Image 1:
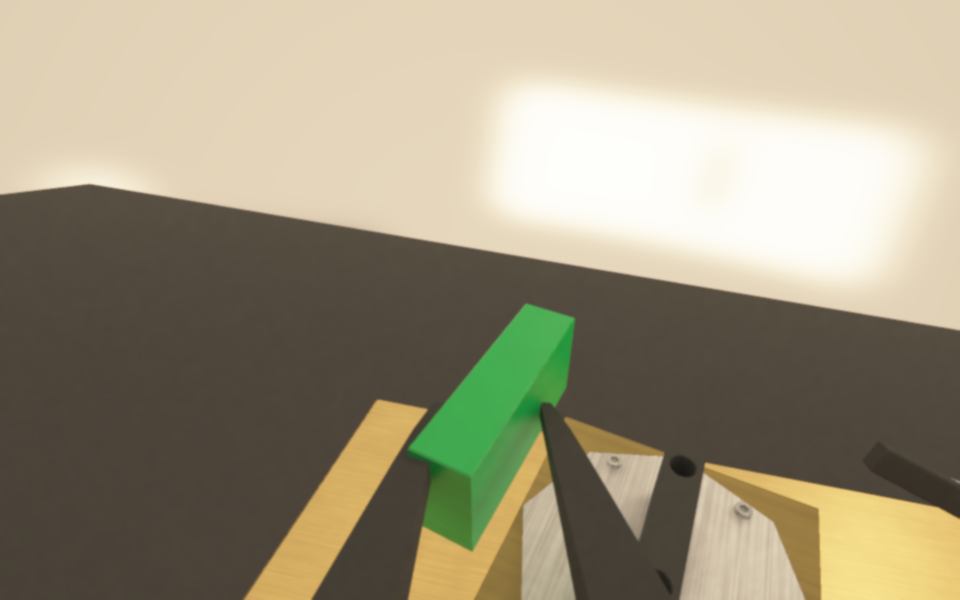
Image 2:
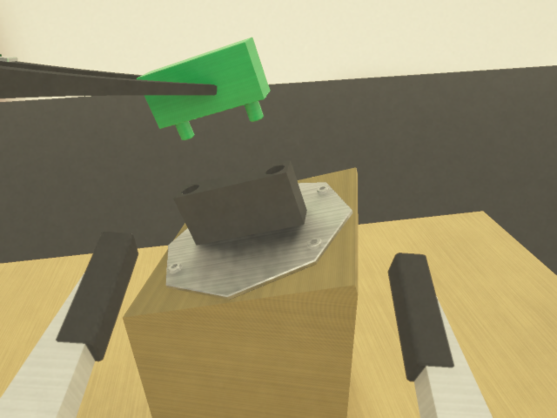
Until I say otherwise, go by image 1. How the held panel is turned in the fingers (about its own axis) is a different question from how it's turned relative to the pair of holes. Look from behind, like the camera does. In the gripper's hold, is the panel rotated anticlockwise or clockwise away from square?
It's rotated clockwise by 27 degrees.

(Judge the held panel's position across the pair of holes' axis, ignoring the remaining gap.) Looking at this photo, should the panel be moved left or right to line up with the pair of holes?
It should be moved right.

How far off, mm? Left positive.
52.9 mm
